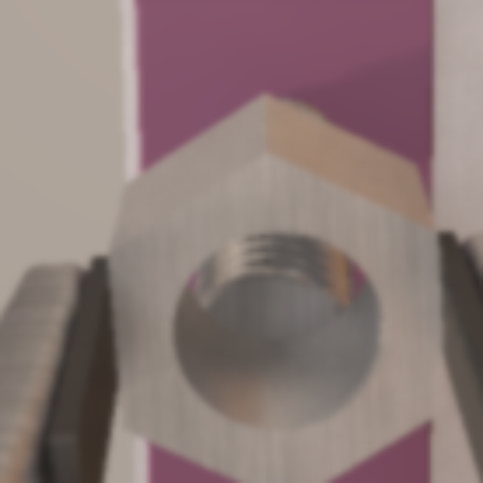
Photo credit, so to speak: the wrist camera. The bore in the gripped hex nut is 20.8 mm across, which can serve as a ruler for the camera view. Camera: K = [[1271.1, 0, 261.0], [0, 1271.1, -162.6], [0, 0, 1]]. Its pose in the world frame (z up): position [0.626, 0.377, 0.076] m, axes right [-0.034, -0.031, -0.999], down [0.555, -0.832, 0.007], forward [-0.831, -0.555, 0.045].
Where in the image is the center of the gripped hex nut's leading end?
[275, 252]
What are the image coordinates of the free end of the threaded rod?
[269, 354]
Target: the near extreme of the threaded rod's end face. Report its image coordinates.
[275, 279]
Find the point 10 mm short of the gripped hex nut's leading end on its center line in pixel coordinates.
[277, 296]
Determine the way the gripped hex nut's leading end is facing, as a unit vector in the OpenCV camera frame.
[-0.01, -0.14, 0.99]
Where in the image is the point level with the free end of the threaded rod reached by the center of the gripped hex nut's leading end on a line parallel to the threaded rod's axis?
[276, 248]
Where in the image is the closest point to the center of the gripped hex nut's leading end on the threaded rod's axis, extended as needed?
[269, 358]
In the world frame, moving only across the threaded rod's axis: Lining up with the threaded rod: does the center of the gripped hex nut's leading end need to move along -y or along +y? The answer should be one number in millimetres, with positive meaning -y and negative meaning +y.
11.5
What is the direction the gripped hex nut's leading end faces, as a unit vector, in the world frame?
[-0.90, -0.43, 0.05]
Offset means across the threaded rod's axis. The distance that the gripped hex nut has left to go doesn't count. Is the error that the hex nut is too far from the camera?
No
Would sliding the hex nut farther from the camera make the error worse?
No
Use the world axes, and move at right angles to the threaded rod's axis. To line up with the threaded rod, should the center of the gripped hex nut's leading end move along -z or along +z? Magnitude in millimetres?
0.8 mm +z
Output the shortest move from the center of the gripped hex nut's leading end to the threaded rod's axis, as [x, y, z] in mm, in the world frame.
[5.5, -11.5, 0.8]
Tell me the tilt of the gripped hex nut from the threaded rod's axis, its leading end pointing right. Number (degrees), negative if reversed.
-3
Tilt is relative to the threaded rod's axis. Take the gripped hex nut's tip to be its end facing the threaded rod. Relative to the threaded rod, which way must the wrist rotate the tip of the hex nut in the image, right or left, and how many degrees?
Right, 3 degrees
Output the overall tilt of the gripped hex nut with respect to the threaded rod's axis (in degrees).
3
